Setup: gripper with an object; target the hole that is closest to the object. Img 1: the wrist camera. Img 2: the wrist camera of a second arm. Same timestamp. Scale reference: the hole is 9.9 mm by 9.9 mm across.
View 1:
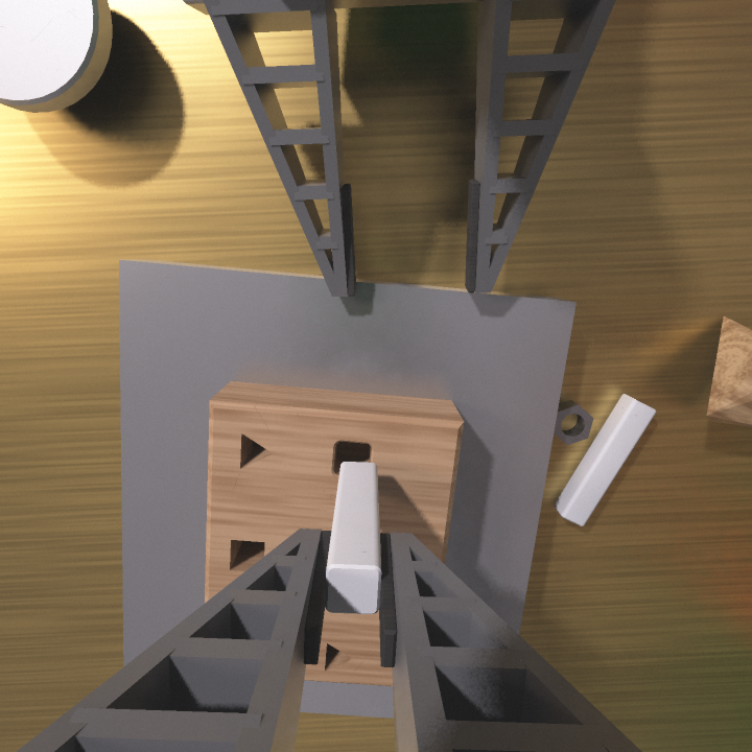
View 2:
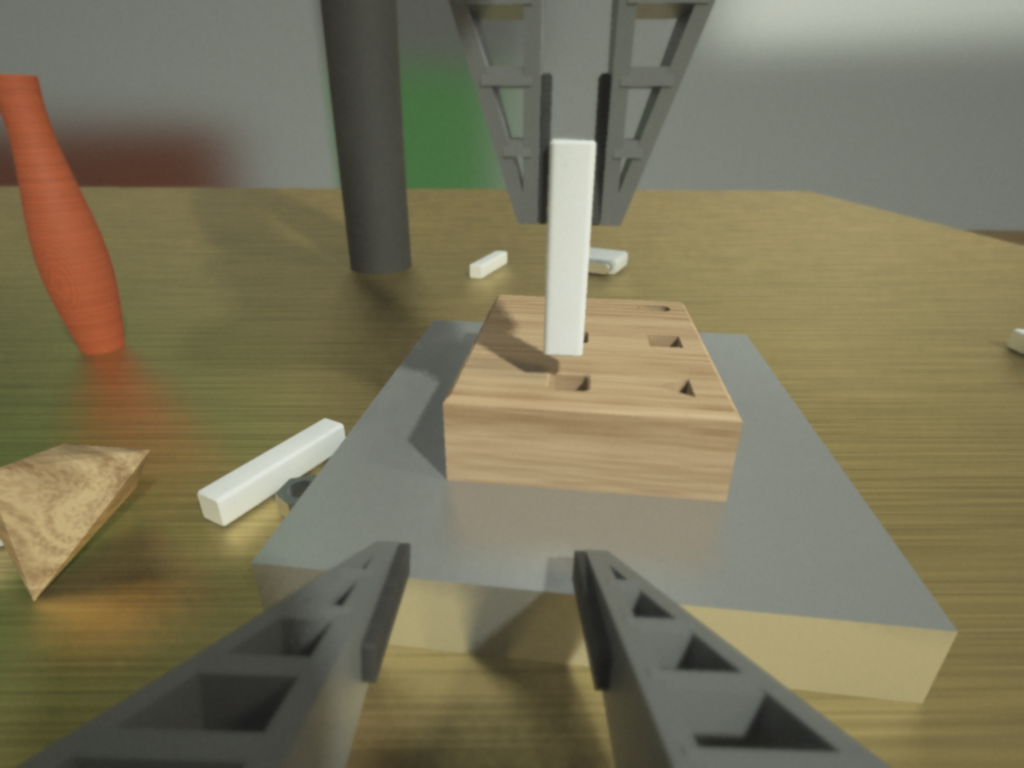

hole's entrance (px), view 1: (352, 460)
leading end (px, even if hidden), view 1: (358, 478)
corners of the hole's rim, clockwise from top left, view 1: (335, 441), (372, 444), (369, 478), (333, 475)
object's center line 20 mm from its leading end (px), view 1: (356, 514)
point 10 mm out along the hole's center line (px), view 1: (351, 474)
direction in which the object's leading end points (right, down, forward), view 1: [-0.01, -0.22, 0.98]
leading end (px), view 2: (562, 349)
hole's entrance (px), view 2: (568, 380)
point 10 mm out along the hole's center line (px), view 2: (570, 343)
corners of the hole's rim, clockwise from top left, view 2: (550, 371), (588, 373), (588, 390), (547, 388)
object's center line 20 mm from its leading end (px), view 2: (566, 270)
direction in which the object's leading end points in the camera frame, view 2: [-0.01, 0.90, 0.43]
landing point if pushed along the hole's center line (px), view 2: (561, 377)
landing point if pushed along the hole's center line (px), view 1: (358, 467)

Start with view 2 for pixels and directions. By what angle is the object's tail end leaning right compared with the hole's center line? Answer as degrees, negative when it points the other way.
0.0

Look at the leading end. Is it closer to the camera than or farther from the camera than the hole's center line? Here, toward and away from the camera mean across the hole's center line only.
farther

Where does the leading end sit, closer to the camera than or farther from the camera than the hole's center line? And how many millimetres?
1.8 mm farther
